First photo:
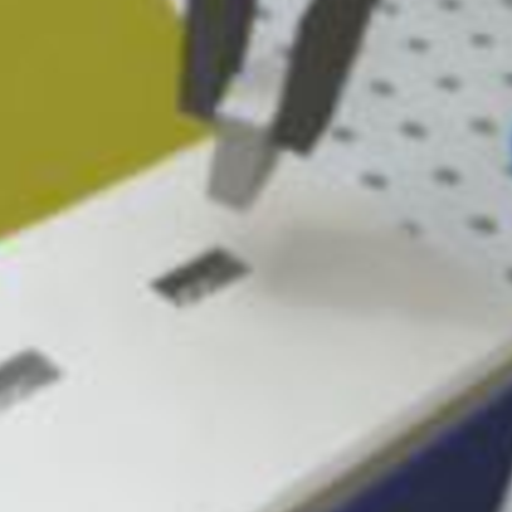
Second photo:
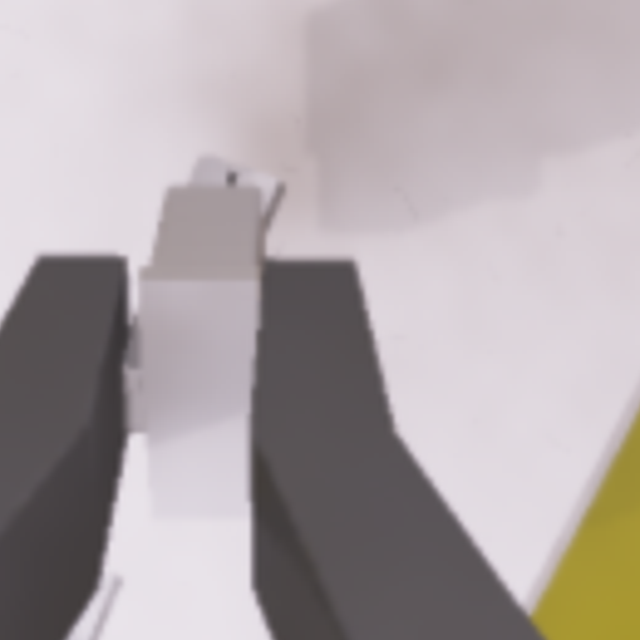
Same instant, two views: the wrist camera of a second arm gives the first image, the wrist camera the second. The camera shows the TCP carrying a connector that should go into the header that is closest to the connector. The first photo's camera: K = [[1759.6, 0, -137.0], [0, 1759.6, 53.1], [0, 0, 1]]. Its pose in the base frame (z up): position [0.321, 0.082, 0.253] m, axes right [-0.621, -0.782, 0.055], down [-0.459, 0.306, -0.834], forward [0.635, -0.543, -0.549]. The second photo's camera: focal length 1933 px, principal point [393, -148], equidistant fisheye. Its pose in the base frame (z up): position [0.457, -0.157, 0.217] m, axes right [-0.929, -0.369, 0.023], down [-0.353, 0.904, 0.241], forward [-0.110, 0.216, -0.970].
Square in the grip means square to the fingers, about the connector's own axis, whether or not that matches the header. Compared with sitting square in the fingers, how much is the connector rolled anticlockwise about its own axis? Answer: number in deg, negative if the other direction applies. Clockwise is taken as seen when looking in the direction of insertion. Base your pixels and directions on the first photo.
+1

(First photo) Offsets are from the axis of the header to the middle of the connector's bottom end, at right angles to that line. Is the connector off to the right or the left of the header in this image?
The right

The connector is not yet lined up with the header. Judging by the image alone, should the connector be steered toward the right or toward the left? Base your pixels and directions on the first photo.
Toward the left

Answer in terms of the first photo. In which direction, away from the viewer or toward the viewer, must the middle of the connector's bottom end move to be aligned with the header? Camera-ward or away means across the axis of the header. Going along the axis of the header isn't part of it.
Toward

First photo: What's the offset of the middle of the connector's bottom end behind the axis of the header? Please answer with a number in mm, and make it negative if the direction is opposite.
+4.8

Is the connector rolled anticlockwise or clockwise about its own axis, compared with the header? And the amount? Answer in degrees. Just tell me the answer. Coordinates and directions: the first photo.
Anticlockwise, 21°

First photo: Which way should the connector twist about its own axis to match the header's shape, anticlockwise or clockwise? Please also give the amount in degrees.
Clockwise, 21°

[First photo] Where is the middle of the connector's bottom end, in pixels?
[242, 179]

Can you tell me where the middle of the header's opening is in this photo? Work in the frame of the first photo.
[200, 277]

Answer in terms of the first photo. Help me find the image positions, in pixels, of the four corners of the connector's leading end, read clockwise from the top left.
[238, 146], [280, 161], [245, 214], [202, 198]

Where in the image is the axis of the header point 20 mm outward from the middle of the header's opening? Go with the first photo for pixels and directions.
[222, 172]

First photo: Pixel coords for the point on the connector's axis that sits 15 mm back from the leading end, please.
[260, 96]

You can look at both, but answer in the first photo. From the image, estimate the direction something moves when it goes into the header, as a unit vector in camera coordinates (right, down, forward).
[-0.05, 0.83, 0.55]

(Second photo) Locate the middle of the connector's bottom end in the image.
[217, 286]

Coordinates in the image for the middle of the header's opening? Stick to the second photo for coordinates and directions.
[209, 254]

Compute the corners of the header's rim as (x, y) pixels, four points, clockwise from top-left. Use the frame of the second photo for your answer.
[200, 150], [288, 182], [217, 353], [132, 323]

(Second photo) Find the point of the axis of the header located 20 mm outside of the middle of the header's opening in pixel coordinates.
[190, 381]

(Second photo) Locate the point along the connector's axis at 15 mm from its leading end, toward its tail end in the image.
[203, 395]

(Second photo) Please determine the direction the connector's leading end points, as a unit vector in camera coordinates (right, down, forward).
[-0.02, -0.24, 0.97]

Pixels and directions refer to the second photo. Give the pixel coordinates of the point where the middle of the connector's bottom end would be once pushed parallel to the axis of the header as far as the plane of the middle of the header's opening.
[230, 192]

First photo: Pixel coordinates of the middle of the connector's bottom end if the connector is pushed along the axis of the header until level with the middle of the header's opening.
[223, 262]

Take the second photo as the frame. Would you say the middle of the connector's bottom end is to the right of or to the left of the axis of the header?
Right

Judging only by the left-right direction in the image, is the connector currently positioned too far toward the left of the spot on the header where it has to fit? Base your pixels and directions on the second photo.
No
